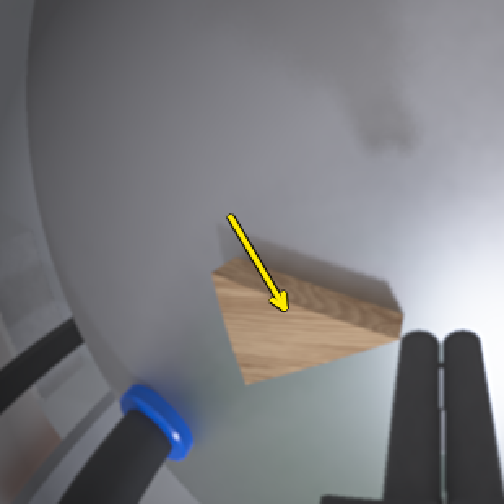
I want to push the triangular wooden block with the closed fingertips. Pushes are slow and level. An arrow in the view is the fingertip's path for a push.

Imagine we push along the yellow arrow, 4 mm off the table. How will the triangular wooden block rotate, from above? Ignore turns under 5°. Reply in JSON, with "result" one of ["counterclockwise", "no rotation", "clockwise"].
{"result": "counterclockwise"}
